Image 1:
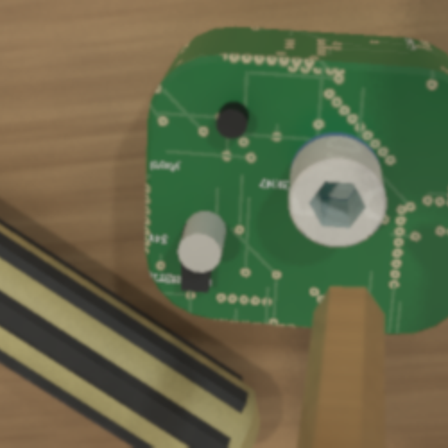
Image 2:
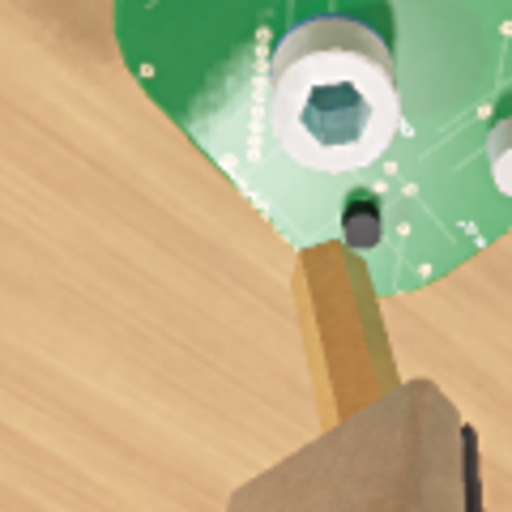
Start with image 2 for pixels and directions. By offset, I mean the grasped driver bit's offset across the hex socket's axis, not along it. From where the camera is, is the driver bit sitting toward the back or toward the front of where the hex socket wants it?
back
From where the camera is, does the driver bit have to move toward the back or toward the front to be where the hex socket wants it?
front
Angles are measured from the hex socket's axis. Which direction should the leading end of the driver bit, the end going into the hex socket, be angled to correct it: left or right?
right
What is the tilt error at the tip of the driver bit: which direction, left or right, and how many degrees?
Left, 5°
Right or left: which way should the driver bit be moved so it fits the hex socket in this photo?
right
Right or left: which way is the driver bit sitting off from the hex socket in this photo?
left
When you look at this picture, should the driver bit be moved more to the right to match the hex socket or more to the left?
right
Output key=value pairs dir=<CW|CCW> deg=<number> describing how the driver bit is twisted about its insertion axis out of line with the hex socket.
dir=CCW deg=6
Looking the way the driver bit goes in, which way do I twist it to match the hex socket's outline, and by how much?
Clockwise, 6°
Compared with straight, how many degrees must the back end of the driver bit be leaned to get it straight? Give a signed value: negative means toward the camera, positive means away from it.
-2°
